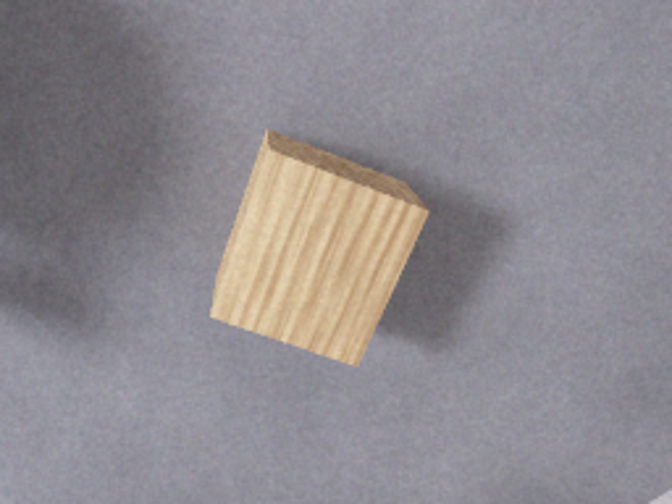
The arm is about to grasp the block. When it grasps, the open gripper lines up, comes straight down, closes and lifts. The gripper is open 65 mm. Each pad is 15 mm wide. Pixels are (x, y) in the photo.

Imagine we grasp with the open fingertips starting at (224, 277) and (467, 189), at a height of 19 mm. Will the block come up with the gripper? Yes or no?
No
